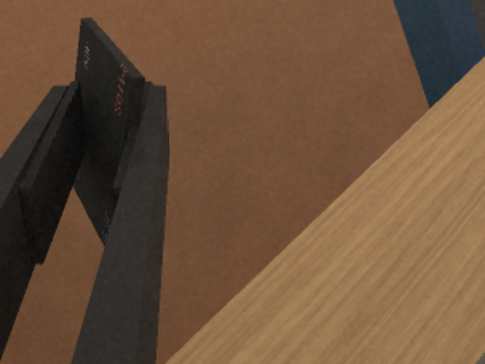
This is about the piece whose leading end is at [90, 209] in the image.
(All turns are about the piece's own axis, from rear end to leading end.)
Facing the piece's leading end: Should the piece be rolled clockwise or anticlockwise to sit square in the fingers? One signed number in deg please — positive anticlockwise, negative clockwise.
+32

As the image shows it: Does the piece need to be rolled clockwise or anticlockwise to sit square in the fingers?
Clockwise

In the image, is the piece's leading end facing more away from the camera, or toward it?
Away

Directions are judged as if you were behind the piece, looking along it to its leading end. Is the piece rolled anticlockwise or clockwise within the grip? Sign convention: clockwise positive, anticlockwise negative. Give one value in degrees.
-32

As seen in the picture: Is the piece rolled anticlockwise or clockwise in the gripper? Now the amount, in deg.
Anticlockwise, 32°
